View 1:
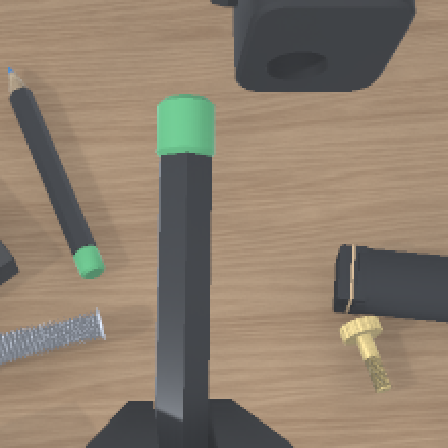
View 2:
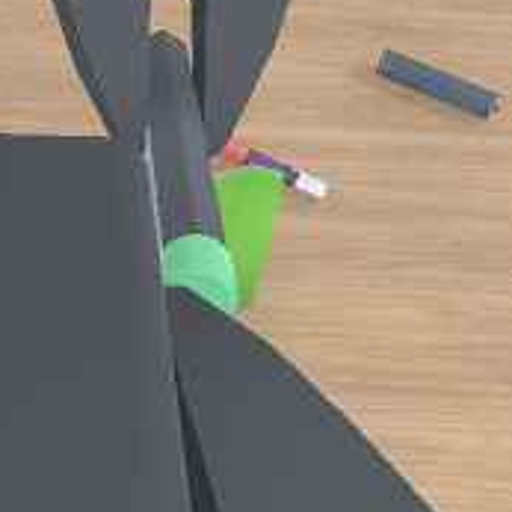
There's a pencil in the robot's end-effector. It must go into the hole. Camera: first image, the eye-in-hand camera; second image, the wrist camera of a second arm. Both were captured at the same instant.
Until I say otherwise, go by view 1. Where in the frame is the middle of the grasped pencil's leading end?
[186, 100]
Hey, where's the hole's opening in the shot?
[297, 66]
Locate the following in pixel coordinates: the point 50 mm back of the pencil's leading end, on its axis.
[181, 396]
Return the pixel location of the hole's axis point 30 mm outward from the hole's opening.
[305, 241]
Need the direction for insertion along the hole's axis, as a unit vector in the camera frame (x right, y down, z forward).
[-0.01, -0.98, 0.22]
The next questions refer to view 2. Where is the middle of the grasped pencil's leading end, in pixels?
[199, 302]
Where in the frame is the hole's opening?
[61, 271]
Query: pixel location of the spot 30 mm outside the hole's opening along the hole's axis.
[57, 143]
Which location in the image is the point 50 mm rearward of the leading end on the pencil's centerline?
[174, 139]
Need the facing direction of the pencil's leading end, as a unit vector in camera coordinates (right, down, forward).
[-0.09, 0.44, -0.90]
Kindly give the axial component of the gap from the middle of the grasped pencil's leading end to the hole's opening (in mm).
3.2 mm
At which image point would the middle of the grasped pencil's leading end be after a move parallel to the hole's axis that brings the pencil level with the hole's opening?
[201, 317]
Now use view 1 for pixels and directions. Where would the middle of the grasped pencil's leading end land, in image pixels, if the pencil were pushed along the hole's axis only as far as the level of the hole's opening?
[185, 83]
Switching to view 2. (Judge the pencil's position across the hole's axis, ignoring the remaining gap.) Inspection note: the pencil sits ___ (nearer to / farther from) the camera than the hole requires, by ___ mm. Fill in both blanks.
Farther from, 9.0 mm
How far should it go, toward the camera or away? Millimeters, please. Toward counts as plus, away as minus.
+9.0 mm
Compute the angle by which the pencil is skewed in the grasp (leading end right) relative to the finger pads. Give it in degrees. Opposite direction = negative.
-2
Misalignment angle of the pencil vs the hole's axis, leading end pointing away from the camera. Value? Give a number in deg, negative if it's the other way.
-7
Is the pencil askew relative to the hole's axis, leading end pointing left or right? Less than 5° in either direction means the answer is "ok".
ok
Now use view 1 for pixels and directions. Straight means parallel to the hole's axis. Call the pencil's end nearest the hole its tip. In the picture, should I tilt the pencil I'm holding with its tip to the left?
Yes
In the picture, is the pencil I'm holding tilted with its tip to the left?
No
